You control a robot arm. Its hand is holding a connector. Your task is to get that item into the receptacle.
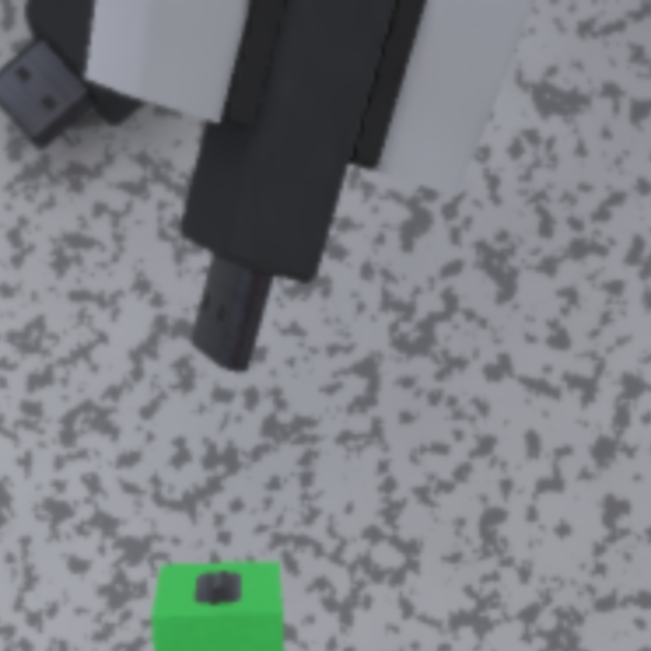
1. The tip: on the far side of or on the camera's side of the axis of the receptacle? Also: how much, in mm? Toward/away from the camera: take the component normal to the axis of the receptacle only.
17 mm to the far side

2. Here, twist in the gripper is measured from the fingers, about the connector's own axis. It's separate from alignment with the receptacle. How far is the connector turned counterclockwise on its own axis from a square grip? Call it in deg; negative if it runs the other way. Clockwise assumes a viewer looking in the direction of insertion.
0

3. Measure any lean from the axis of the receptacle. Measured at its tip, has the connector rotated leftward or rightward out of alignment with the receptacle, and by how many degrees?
Leftward, 18°

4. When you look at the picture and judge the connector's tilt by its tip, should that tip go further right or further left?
The tip should go further right.

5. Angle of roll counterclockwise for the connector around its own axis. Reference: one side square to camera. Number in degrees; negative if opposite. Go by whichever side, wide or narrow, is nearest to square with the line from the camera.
+20

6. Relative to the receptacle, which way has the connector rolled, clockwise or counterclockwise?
Counterclockwise

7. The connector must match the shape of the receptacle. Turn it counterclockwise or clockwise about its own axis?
Clockwise
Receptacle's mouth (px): (218, 587)
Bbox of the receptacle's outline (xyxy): [194, 571, 242, 604]
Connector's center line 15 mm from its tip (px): (276, 138)
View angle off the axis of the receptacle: 76°
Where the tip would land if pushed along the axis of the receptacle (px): (225, 531)
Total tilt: 18°
